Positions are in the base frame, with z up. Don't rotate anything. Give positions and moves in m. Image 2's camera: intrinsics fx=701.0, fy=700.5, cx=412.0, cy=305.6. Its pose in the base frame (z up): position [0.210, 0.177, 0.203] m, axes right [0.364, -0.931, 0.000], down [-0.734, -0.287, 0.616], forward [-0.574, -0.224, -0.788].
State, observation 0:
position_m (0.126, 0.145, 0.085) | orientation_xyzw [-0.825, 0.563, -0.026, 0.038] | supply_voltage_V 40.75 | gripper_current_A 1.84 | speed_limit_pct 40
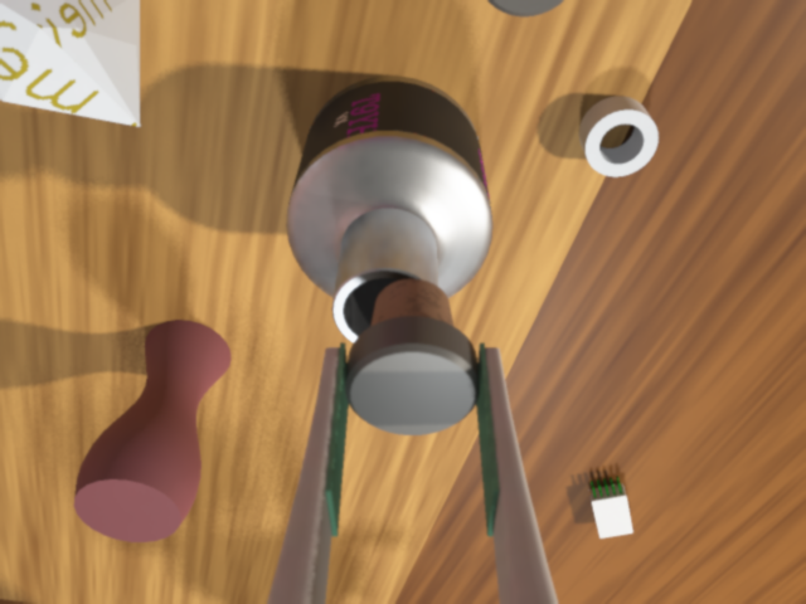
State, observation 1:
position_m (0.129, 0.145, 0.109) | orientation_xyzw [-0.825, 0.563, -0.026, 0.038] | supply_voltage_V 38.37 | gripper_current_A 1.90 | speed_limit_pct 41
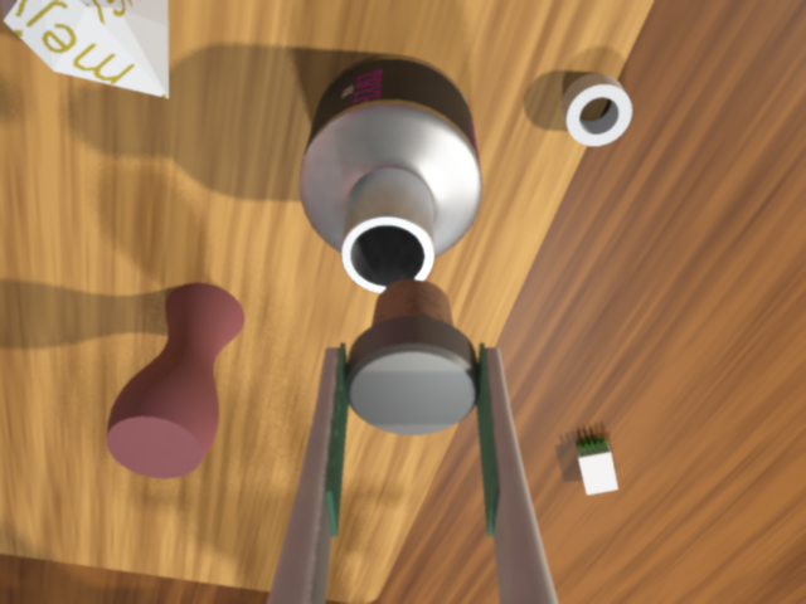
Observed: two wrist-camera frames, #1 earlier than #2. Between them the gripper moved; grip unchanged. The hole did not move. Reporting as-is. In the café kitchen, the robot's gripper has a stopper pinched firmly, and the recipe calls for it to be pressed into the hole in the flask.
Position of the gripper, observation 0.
(0.126, 0.145, 0.085)
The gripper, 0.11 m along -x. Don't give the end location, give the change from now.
(-0.110, 0.000, 0.000)
